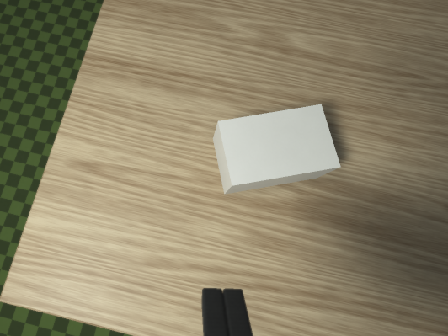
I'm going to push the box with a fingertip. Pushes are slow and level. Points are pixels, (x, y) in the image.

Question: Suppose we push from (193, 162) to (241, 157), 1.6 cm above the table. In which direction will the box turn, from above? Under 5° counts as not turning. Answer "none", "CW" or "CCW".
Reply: none
